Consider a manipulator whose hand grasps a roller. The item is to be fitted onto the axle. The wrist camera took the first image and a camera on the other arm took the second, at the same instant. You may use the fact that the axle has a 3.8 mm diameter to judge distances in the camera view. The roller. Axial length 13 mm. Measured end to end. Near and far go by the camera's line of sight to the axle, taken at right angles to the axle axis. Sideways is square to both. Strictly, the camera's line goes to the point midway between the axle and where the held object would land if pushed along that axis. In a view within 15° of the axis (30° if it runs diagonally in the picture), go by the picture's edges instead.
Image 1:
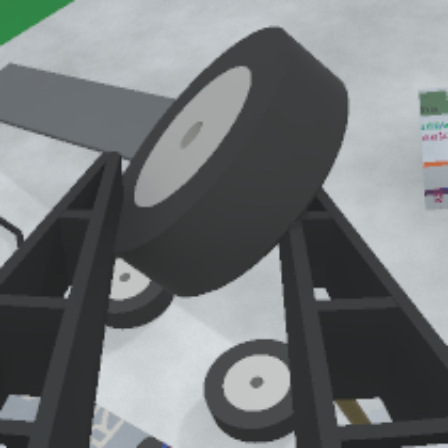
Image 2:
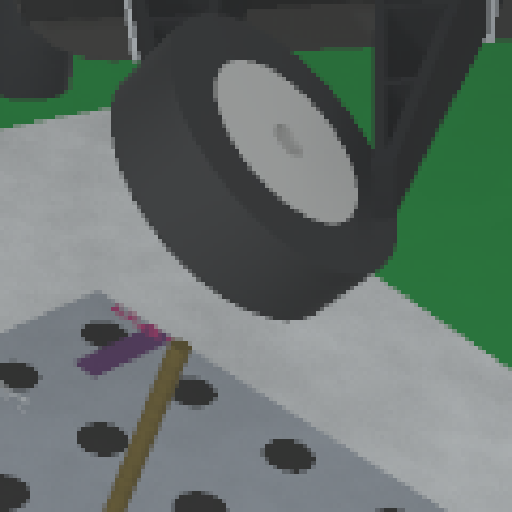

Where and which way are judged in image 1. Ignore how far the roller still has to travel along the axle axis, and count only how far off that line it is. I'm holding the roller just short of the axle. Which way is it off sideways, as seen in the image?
Right.
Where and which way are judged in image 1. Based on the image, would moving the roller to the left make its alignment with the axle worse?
No
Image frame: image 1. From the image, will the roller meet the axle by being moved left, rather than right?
Yes
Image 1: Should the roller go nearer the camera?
Yes
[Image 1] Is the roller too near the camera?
No
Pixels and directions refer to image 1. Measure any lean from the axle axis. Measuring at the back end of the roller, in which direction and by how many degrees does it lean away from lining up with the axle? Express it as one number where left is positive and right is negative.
+19.1°
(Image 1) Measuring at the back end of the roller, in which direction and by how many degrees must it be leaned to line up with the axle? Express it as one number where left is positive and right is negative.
-19.1°
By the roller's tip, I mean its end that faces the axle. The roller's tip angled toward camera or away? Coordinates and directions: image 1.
toward
